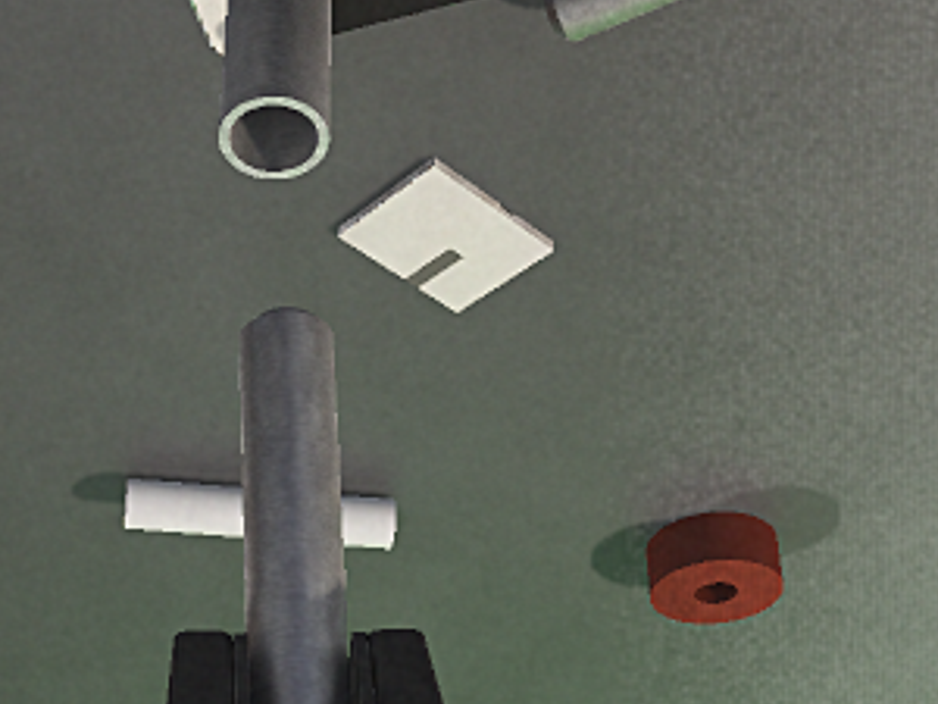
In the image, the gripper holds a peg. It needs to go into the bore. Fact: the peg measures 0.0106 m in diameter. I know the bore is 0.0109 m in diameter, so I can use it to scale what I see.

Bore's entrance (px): (273,139)
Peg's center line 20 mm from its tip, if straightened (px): (280,471)
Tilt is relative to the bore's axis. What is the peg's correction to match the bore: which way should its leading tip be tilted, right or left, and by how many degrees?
Right, 3 degrees
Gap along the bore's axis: 28.3 mm
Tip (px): (285,323)
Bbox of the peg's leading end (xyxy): [255, 306, 315, 340]
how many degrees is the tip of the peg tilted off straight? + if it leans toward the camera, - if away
+6°
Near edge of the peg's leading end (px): (286,306)
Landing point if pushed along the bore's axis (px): (291,137)
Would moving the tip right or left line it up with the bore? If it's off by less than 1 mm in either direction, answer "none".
Left
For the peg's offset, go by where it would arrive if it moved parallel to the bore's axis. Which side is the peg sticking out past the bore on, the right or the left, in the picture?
right
